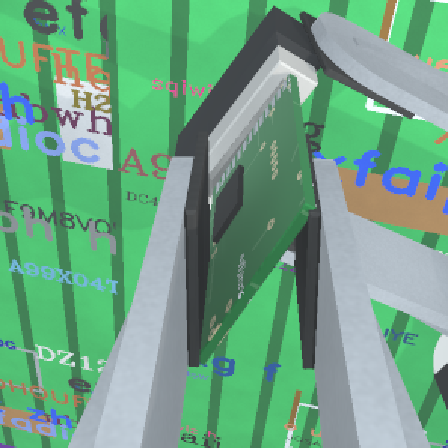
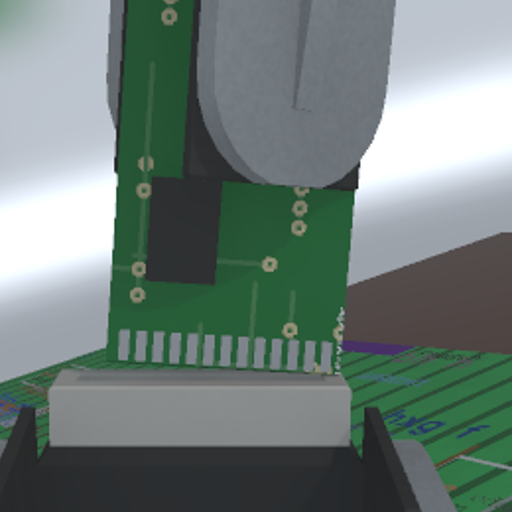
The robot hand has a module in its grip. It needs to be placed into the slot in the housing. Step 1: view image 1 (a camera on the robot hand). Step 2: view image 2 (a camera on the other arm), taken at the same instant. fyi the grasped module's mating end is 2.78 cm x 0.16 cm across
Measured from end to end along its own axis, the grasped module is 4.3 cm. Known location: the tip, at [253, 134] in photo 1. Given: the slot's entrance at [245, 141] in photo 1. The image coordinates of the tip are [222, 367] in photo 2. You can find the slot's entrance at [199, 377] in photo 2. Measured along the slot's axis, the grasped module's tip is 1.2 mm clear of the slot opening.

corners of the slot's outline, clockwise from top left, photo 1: [283, 79], [297, 88], [210, 198], [197, 190]
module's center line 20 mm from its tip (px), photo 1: [253, 192]
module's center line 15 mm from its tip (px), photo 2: [232, 242]
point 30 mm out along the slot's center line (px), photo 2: [199, 122]
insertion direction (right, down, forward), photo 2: [0.00, 0.99, 0.15]
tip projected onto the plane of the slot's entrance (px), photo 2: [222, 377]
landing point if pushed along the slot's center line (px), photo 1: [253, 131]
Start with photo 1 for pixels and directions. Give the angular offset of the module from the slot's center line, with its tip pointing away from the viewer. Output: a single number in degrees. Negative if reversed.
+5
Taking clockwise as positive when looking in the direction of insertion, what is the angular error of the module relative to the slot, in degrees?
-3°
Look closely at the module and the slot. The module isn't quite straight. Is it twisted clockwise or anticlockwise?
anticlockwise
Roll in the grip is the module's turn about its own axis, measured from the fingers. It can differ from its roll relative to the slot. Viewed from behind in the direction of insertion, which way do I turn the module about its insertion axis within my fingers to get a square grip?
Anticlockwise
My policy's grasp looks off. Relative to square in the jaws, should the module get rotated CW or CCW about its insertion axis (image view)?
CCW
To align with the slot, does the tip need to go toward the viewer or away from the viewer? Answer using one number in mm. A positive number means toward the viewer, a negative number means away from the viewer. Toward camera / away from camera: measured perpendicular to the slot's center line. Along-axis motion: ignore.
-2.3
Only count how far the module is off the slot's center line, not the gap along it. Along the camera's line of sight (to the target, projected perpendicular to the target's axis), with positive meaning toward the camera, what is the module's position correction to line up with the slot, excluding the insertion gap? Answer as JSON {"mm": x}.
{"mm": -2.3}
